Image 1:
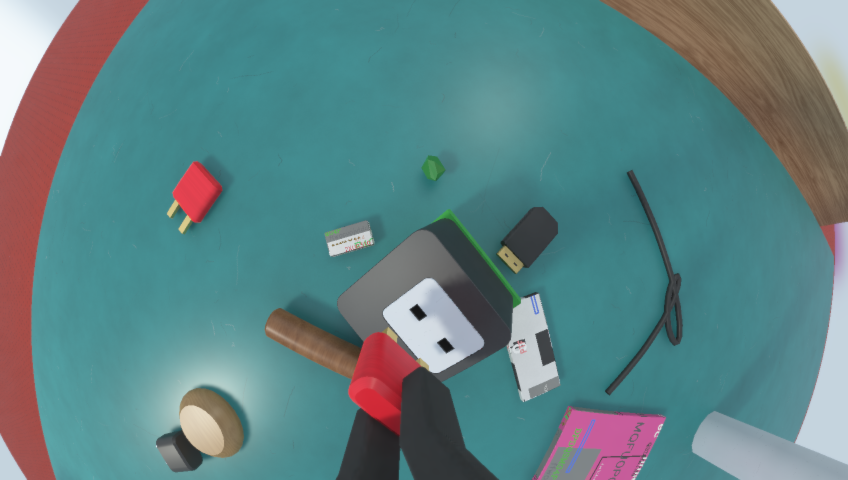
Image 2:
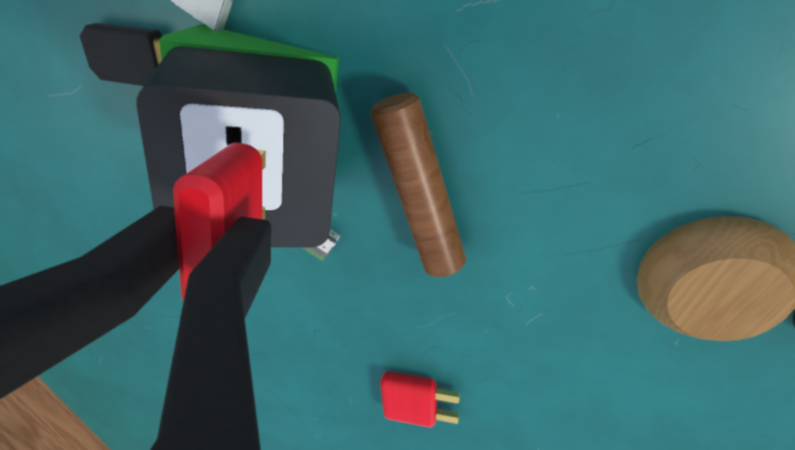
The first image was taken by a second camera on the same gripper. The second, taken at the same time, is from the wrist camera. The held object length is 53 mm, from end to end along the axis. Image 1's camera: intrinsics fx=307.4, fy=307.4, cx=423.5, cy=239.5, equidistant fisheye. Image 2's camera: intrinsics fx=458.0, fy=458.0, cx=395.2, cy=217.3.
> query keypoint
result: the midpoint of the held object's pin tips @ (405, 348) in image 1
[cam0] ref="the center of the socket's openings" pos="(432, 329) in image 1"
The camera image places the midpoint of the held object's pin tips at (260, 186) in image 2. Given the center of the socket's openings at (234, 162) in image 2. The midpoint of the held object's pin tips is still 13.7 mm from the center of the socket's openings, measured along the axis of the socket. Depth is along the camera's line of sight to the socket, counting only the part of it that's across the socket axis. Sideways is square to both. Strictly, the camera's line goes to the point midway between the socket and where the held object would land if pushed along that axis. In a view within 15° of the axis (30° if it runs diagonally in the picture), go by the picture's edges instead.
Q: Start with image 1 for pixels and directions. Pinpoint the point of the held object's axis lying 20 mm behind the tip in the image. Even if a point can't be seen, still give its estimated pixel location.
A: (404, 371)
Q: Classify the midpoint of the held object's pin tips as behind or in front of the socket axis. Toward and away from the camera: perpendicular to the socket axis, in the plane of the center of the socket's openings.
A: Behind
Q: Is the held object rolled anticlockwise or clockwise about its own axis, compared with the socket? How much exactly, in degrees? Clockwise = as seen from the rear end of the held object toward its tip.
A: Anticlockwise, 1 deg
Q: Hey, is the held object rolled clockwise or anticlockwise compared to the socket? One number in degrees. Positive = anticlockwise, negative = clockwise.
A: 1
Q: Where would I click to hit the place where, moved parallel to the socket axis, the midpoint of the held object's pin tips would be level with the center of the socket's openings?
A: (414, 336)
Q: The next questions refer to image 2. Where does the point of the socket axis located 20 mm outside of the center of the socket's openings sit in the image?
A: (229, 189)
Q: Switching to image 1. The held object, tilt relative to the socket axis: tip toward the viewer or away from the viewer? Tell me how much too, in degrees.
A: Away, 11 deg
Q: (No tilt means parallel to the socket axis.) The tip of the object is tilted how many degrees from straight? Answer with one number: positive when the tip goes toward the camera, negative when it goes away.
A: -11°
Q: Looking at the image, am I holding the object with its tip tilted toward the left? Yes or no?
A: Yes
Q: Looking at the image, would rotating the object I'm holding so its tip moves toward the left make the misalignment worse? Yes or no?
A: Yes
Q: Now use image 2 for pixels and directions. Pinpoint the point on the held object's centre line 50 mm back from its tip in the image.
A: (202, 248)
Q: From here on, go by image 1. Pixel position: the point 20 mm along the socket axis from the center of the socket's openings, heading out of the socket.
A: (420, 349)
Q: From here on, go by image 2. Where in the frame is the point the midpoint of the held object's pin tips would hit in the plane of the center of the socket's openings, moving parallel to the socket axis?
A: (262, 167)
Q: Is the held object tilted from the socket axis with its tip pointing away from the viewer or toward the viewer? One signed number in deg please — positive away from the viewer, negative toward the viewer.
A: 8
